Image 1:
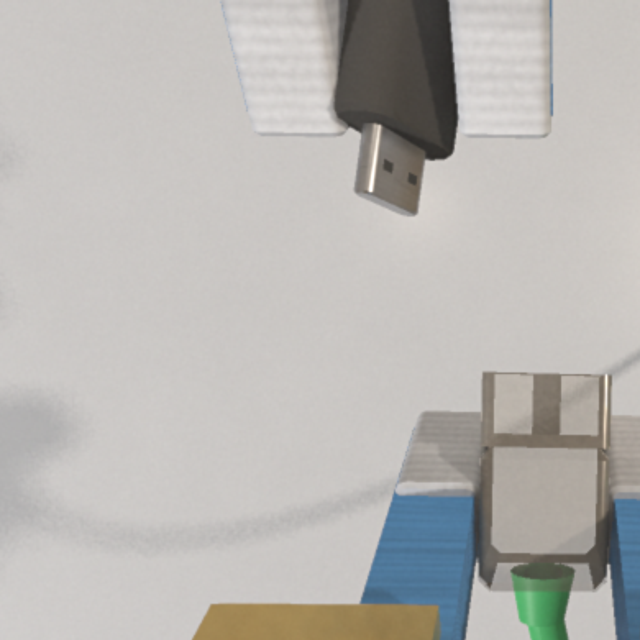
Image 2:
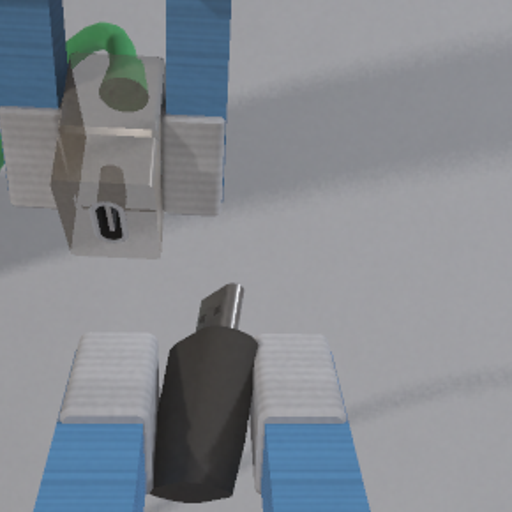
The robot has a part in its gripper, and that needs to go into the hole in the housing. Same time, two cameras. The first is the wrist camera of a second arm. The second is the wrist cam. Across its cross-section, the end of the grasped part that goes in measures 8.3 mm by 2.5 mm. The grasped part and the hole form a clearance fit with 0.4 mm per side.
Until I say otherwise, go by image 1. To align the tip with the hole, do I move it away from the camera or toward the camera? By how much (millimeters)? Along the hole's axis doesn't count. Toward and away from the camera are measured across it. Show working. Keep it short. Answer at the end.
Image 1: tip at (386, 205), hole at (547, 374)
Image 2: tip at (222, 294), hole at (109, 223)
Let g be the gap along the axis, d the offset away from image 1's camera, and s the offset to the right in image 1
s ≈ -17.9 mm
In image 1 it looks 16.9 mm out along the axis: 1.0 g - 0.01 d = 16.9
In image 2 it looks 6.8 mm out along the axis: 0.85 g + 0.51 d + 0.14 s = 6.8
Solving: g = 16.8 mm, d = -9.8 mm
Answer: Away, 9.8 mm

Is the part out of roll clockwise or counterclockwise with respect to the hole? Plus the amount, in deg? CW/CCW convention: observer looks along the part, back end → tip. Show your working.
Across its tip, its midline runs from (377, 205) to (396, 205)
Matched to the hole, that would run from (374, 203) to (398, 207)
So it's rolled about 30° clockwise
Answer: Clockwise, 30°

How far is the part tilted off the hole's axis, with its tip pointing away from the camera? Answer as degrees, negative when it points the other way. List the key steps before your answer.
Tip at (386, 205)
20 mm back along its center line: (413, 10)
If it were straight, that would be at (389, 5)
The difference has a component of 0.9 px away from the camera
At about 5.19 px/mm, that's 0.9 / 5.19 = 0.2 mm
Its back end leans asin(0.2 / 20) = 1° that way, so its tip points toward the camera
Answer: -1

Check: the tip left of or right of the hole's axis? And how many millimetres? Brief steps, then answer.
Tip at (386, 205), hole at (547, 374)
Gap along the axis ≈ 16.8 mm
Pushed straight in, it lands at (384, 369)
Its miss has a component of 161.9 px left
Scale that way ≈ 9.02 px/mm
Offset = 161.9 / 9.02 = 17.9 mm
Answer: Left, 17.9 mm

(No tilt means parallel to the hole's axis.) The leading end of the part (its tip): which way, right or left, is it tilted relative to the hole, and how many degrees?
Left, 7°

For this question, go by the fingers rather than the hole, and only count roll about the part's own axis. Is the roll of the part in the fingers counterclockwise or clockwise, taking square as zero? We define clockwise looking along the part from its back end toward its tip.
Clockwise
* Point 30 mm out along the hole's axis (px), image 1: (553, 122)
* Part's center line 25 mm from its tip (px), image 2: (188, 492)
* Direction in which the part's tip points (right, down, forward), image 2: [0.14, -0.91, 0.39]
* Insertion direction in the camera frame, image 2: [0.02, -0.91, 0.41]
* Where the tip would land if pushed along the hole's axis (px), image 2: (226, 182)
